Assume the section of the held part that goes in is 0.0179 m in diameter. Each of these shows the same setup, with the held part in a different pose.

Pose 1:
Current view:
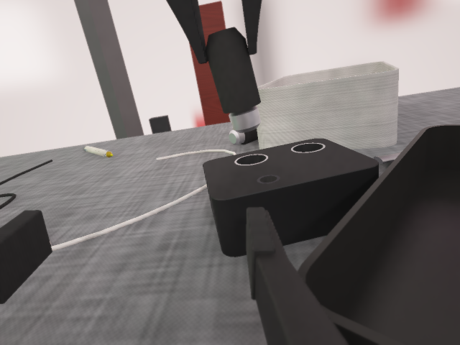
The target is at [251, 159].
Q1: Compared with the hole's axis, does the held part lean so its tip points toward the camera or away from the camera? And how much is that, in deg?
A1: away, 2.6°
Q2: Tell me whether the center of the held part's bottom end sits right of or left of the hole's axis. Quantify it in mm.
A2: right, 0.7 mm
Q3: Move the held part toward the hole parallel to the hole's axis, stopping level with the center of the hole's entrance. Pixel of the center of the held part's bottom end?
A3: [251, 156]
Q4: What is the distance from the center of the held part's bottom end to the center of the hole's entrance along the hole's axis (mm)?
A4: 17.9 mm

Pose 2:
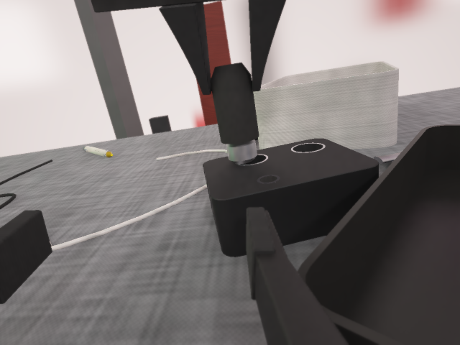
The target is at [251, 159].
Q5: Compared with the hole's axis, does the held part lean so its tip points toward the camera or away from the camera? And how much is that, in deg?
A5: 0.0°
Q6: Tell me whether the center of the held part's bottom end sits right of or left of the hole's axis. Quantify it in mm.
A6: left, 4.9 mm
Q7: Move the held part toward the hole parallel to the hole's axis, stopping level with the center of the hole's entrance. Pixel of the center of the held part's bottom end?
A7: [243, 160]
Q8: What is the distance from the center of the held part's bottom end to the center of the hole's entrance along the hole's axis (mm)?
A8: 0.2 mm

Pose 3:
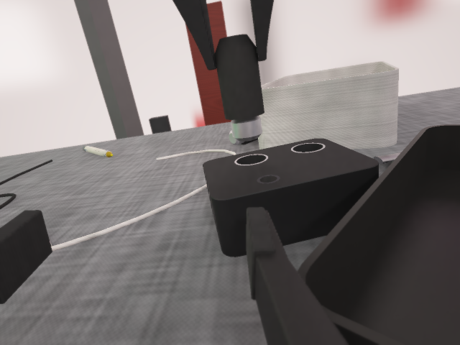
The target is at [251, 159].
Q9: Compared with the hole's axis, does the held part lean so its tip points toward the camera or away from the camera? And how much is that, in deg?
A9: 0.0°
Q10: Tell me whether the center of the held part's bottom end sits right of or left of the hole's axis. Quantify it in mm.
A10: 0.0 mm
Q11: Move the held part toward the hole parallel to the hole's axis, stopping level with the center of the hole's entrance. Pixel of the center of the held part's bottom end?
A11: [251, 159]
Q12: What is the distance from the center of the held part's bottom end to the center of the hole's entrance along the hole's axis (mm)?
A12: 13.4 mm

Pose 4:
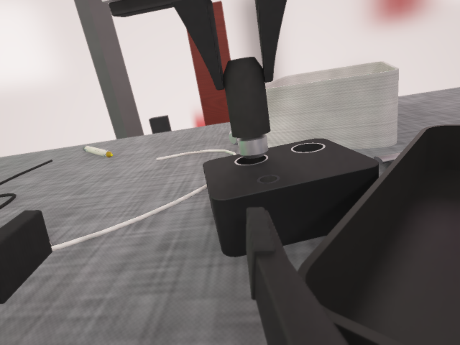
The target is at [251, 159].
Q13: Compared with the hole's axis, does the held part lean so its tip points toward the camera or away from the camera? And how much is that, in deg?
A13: toward, 2.6°
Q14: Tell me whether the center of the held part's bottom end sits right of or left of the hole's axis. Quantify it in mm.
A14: right, 2.2 mm
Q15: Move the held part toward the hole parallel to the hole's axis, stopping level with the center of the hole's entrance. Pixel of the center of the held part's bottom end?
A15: [254, 158]
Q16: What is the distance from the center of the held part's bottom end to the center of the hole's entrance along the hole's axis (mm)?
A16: 1.9 mm

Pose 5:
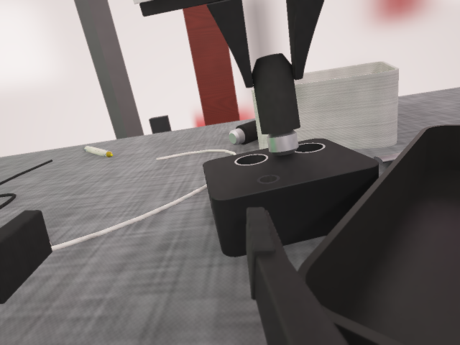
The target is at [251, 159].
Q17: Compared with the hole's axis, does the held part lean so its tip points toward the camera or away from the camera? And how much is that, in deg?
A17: toward, 6.8°
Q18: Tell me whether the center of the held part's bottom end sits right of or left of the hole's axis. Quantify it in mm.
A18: right, 20.3 mm
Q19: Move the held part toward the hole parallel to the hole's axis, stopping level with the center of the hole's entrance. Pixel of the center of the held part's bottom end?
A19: [284, 154]
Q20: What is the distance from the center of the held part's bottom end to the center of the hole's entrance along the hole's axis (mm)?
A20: 0.9 mm

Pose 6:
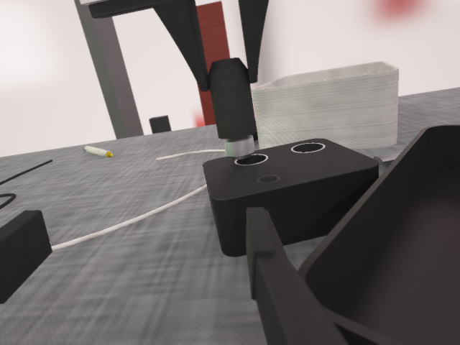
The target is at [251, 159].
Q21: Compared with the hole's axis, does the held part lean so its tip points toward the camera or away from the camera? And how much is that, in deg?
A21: toward, 1.8°
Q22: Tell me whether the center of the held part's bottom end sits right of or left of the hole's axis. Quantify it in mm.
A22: left, 5.9 mm
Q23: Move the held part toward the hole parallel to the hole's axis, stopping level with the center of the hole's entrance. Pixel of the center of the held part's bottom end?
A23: [241, 161]
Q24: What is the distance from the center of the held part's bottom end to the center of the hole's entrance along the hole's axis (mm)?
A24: 2.9 mm
